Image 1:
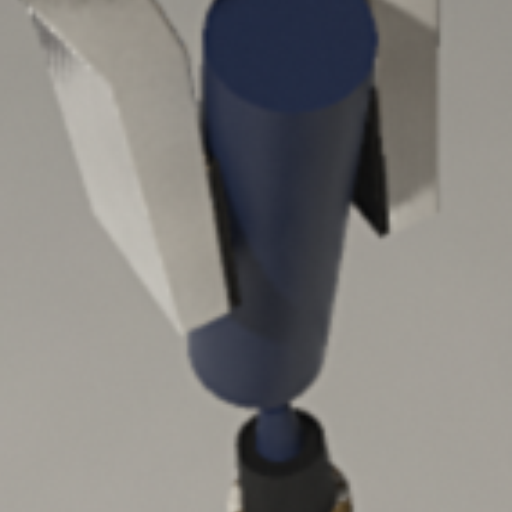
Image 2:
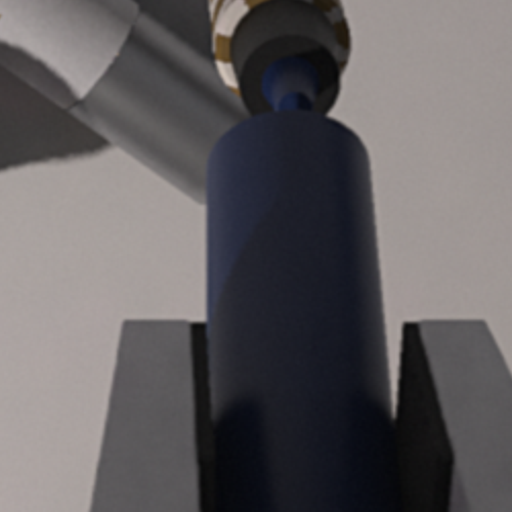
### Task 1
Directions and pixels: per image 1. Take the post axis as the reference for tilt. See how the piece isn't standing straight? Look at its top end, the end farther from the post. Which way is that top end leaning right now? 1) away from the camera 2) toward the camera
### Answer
2

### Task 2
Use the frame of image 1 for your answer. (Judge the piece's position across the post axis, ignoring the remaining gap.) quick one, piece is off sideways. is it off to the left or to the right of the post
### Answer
to the left

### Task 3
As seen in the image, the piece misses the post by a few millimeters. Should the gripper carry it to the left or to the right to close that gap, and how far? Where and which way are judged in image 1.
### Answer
To the right, 0.8 mm

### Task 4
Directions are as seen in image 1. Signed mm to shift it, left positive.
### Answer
-0.8 mm

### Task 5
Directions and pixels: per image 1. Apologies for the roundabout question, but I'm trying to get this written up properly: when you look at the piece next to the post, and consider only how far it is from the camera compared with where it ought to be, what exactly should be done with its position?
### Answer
Move it farther from the camera

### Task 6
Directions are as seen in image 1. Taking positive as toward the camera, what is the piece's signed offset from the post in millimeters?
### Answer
+1.4 mm

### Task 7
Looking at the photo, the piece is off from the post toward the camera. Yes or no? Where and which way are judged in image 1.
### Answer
Yes

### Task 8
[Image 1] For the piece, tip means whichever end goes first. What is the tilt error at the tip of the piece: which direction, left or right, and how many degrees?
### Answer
Left, 6°

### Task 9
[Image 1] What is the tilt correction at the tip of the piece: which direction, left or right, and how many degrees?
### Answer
Right, 6°
